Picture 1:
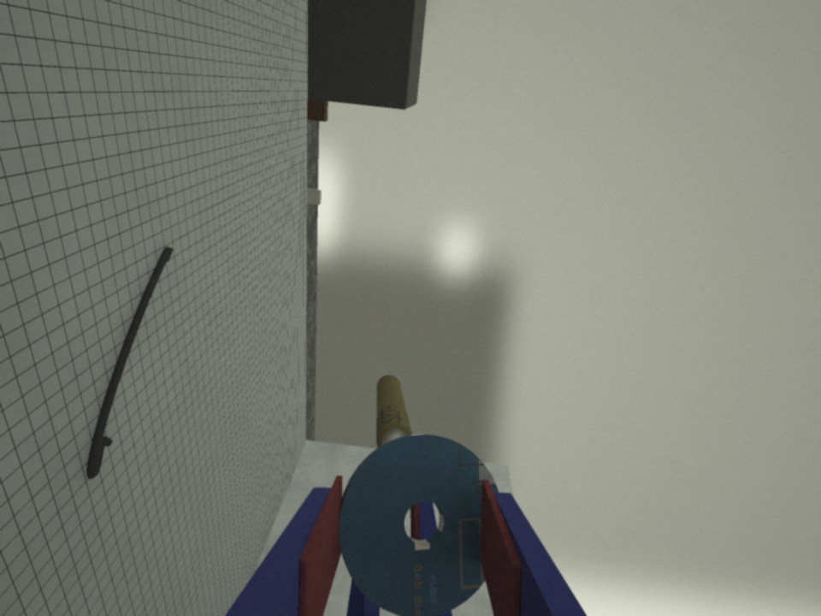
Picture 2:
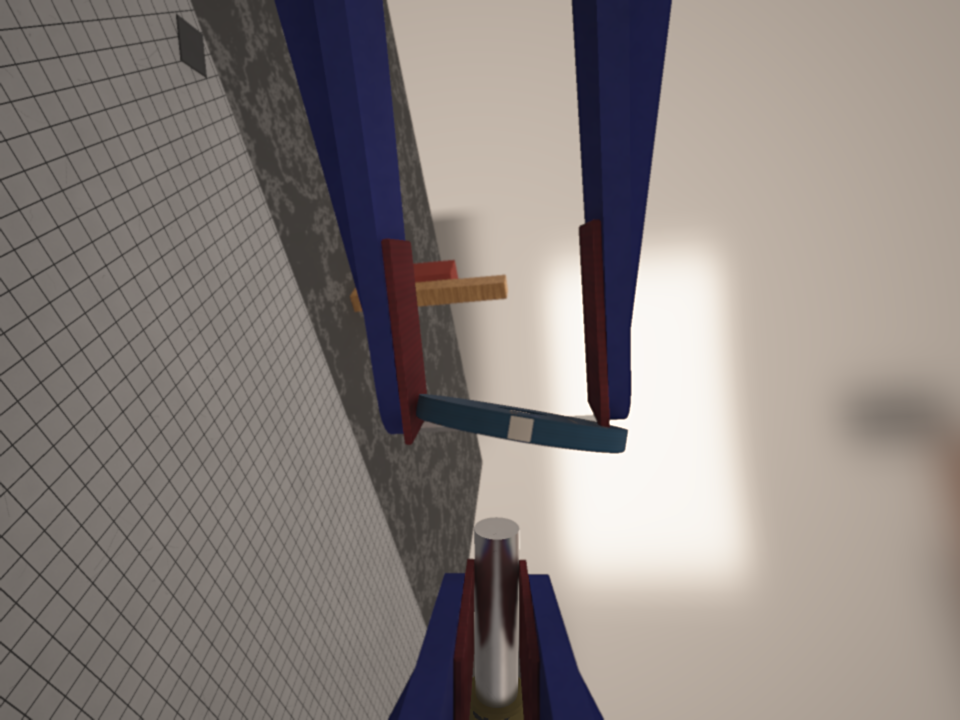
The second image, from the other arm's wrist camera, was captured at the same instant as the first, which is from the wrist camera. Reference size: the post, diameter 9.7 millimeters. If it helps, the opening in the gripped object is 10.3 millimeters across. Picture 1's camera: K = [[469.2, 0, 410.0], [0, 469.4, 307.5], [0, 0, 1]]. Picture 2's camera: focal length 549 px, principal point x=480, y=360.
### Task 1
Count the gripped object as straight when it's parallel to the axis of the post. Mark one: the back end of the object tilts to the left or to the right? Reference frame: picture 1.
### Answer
right
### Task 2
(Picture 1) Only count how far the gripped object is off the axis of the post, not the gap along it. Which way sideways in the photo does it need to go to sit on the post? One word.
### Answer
left
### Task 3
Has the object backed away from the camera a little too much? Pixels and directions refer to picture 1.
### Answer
Yes
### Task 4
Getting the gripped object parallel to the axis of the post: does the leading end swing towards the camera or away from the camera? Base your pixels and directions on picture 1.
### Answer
towards
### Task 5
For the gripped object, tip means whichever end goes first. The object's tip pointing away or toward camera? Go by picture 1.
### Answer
away
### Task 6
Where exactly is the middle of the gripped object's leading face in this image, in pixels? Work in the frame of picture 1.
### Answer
x=420, y=518
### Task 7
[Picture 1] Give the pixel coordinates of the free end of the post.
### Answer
x=399, y=481
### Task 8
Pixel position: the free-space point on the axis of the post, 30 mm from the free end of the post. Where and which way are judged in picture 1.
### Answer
x=404, y=530
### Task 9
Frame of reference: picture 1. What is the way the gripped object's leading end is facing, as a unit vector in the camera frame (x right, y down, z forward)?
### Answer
[-0.22, 0.21, 0.95]
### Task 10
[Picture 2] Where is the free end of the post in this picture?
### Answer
x=496, y=527
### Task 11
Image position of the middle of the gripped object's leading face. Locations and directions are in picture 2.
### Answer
x=518, y=432
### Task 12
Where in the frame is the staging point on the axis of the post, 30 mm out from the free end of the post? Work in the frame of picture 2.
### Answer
x=496, y=392
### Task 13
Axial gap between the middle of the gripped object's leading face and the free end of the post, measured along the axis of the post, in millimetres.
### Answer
22 mm
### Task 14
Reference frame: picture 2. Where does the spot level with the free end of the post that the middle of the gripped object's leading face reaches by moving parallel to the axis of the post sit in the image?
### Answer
x=517, y=530
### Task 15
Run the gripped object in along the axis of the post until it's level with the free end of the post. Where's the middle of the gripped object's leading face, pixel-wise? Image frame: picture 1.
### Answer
x=413, y=484
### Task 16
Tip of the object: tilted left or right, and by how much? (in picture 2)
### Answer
Left by 9°
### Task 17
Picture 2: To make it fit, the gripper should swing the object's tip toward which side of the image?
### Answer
Right
